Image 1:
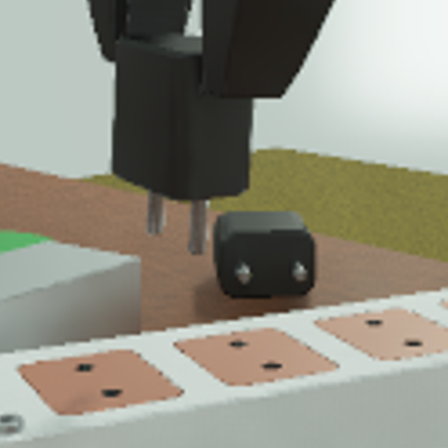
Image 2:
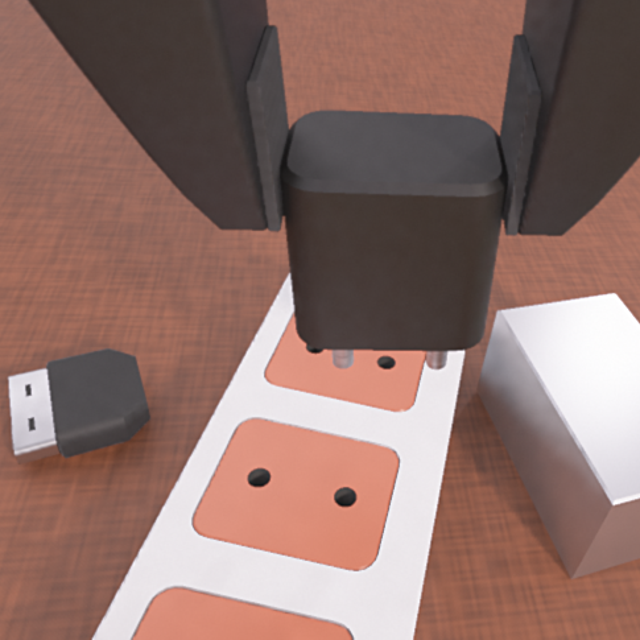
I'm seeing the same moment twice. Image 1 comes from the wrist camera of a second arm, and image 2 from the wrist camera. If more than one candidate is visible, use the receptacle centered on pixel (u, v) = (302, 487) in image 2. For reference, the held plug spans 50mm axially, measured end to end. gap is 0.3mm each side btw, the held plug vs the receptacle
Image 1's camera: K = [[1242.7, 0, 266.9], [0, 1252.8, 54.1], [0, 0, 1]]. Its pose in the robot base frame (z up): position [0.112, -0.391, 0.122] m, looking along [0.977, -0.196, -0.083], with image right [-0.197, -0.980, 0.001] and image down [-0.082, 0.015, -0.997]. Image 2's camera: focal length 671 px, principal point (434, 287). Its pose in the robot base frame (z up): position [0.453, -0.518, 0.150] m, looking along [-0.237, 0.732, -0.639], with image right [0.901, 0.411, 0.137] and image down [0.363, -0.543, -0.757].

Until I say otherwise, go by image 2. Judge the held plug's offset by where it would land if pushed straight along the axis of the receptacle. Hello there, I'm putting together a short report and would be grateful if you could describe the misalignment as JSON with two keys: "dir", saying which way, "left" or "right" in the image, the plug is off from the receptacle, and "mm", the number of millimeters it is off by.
{"dir": "right", "mm": 16.0}
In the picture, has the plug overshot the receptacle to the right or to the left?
It has overshot to the right.
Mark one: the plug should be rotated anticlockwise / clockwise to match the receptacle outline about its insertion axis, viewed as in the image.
clockwise
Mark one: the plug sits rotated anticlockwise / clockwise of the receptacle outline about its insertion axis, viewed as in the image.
anticlockwise
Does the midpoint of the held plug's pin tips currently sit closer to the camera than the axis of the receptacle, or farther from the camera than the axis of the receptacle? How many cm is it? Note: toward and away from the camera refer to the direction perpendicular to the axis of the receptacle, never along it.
1.27 cm farther
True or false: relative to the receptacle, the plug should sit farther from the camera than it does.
False
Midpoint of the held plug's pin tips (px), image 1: (175, 243)
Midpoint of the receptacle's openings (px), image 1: (254, 354)
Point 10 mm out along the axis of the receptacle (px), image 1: (254, 315)
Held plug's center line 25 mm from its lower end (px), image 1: (180, 144)
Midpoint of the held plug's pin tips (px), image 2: (389, 363)
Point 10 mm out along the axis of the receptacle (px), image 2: (302, 459)
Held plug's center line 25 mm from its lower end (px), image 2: (392, 269)
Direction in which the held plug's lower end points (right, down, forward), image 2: [-0.06, 0.75, 0.66]
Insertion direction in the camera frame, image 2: [-0.14, 0.76, 0.64]
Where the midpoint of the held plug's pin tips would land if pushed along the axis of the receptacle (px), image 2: (378, 442)
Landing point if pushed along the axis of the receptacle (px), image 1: (175, 348)
